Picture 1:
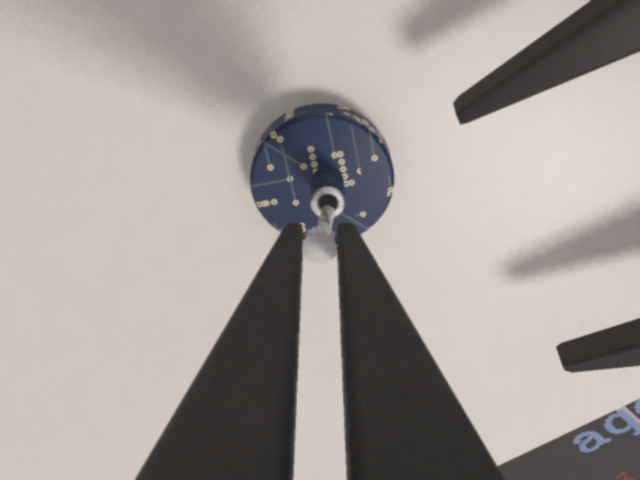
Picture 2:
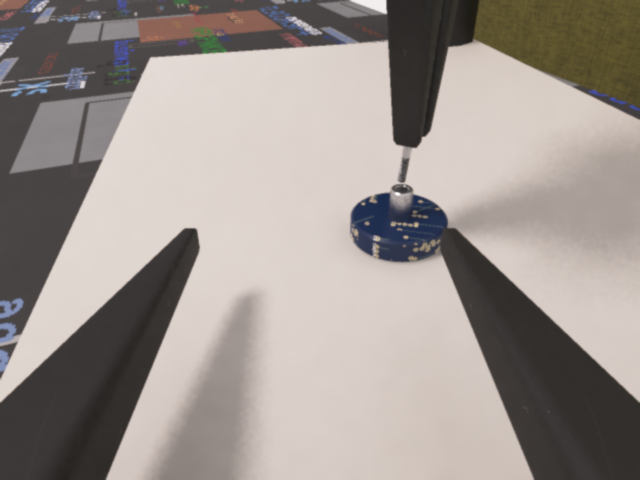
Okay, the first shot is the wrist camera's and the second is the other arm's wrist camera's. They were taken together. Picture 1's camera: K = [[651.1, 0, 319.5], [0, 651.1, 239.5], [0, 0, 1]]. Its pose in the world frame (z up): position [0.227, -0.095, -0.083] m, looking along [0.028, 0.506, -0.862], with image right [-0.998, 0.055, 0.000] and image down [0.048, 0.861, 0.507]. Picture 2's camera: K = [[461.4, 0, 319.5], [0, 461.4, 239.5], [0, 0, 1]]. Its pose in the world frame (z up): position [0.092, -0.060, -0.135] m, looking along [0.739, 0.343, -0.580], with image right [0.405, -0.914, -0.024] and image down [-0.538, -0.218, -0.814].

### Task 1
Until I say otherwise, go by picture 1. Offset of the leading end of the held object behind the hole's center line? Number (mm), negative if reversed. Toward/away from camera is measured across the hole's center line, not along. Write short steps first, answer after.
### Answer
Picture 1: tip at (327, 211), hole at (327, 203)
Picture 2: tip at (401, 181), hole at (402, 188)
Let g be the gap along the axis, d the offset away from picture 1's camera, and s the offset to the right in picture 1
s ≈ -0.1 mm
In picture 1 it looks 1.7 mm out along the axis: 0.46 g + 0.89 d = 1.7
In picture 2 it looks 2.4 mm out along the axis: 0.88 g + 0.12 d - 0.47 s = 2.4
Solving: g = 2.6 mm, d = 0.6 mm
=> +0.6
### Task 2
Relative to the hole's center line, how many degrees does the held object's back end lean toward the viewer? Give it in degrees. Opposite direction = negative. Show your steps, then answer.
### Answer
If it were straight, the held object would be seen about 28° from end-on
It's seen about 25° from end-on
Its back end leans 28 - 25 = 3° toward the viewer, so its tip points away from the viewer
=> +3
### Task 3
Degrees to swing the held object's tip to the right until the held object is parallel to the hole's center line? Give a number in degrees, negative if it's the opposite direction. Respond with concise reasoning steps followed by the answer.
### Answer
Tip at (327, 211)
10 mm back along its center line: (323, 231)
If it were straight, that would be at (328, 234)
The difference has a component of 4.9 px to the left
At about 4.84 px/mm, that's 4.9 / 4.84 = 1.0 mm
Its back end leans asin(1.0 / 10) = 6° that way, so its tip points to the right
=> -6
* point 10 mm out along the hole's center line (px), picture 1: (328, 225)
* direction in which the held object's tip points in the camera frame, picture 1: [0.10, -0.45, 0.89]
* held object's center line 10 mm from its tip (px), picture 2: (406, 153)
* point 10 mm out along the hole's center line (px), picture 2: (404, 162)
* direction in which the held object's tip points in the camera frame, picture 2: [-0.08, 0.85, 0.53]
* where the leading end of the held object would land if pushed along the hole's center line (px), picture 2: (400, 188)
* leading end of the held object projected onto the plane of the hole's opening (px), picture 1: (327, 205)
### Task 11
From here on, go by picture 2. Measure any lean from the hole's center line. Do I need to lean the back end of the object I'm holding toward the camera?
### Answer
Yes.
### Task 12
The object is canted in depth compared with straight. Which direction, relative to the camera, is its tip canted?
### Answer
Toward the camera
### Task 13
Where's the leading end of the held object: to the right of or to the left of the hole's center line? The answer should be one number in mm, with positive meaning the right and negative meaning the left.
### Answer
-0.5
